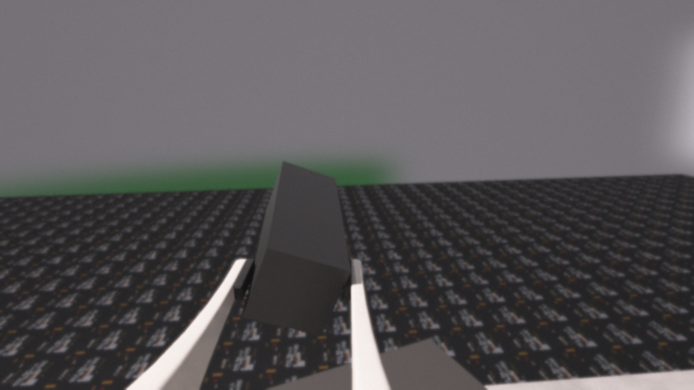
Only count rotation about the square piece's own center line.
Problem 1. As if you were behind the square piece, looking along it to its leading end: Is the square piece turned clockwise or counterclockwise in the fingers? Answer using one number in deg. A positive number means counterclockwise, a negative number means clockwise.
-21
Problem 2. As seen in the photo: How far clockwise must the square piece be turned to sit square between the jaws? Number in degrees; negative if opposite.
-21
